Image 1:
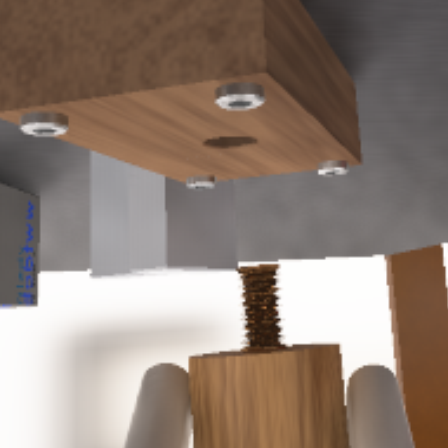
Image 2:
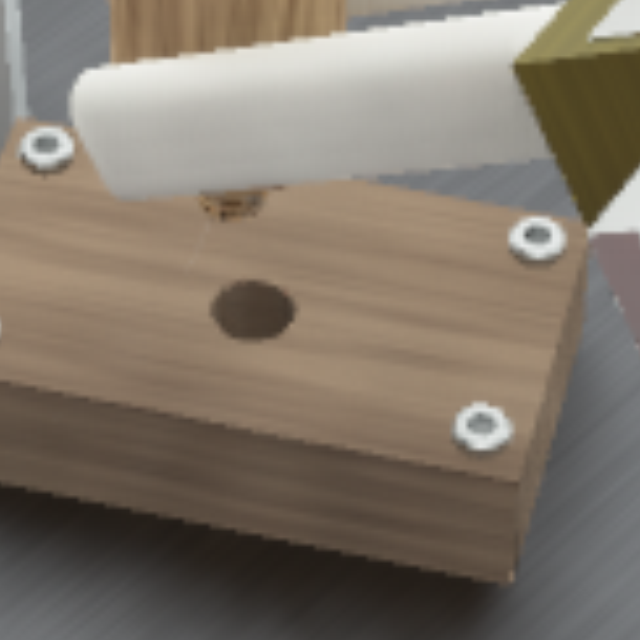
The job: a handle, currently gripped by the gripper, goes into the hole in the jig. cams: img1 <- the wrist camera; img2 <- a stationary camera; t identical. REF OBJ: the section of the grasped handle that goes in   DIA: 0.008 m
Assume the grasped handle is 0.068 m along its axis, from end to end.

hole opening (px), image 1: [230, 142]
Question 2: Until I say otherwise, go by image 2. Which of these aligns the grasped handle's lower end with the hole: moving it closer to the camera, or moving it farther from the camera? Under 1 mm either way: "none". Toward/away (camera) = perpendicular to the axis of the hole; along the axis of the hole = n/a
farther
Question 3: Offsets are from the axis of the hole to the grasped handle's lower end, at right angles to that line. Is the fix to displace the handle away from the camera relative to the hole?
Yes
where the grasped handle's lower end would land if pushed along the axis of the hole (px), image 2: [235, 330]
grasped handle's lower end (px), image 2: [231, 197]
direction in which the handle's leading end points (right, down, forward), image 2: [0.00, 0.64, 0.77]
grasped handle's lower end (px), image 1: [258, 266]
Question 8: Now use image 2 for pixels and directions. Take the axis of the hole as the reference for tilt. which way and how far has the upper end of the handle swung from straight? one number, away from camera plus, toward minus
-1.6°
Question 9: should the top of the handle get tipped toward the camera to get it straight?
no
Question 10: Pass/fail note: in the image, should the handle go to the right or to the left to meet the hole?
To the right
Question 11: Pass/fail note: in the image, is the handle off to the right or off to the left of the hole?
Off to the left
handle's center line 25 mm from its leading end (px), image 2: [228, 35]
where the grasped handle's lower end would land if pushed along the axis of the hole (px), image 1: [251, 141]
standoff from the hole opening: 21.8 mm
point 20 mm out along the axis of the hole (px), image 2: [250, 187]
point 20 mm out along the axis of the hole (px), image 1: [235, 257]
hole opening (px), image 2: [252, 309]
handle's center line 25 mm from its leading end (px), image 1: [270, 423]
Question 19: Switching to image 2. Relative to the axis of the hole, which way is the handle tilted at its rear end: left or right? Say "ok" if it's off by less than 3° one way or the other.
ok
